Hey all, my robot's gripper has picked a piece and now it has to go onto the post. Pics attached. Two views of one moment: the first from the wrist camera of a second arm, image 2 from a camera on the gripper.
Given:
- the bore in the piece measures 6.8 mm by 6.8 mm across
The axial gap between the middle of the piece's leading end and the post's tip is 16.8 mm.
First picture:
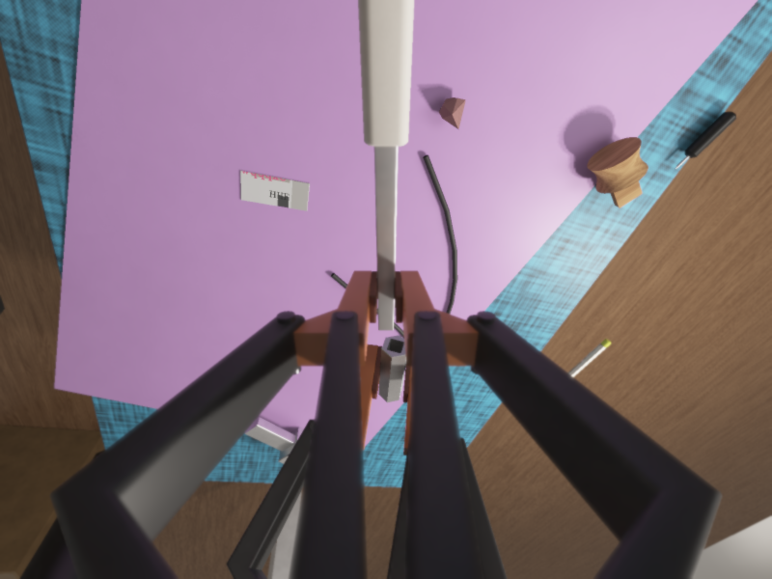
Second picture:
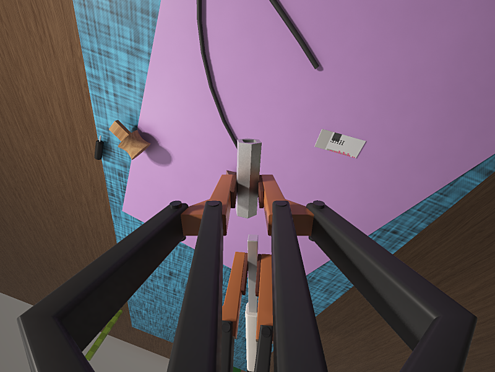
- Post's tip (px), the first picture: [385, 325]
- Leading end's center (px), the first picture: [395, 345]
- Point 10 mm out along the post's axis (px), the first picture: [385, 340]
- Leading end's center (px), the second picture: [246, 212]
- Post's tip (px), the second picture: [253, 237]
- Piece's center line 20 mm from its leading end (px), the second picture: [247, 182]
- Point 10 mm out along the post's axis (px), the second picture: [253, 224]
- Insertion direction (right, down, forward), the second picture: [0.01, 0.88, 0.48]
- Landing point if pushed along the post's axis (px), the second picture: [246, 234]
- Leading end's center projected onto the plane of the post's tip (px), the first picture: [396, 320]

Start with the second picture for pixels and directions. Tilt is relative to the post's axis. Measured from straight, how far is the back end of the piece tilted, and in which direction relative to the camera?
3°, away from the camera

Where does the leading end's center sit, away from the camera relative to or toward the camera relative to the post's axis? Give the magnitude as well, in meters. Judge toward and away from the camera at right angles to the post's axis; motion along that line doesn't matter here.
0.0031 m away

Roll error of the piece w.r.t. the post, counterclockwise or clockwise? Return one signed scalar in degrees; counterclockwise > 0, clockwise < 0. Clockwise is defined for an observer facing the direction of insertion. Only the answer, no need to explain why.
+16

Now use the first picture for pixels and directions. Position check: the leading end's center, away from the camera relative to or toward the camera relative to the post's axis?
Away

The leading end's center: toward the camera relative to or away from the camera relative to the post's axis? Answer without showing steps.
Away

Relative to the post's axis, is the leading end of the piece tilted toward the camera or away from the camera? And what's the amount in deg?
4 deg toward

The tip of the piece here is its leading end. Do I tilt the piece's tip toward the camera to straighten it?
No.
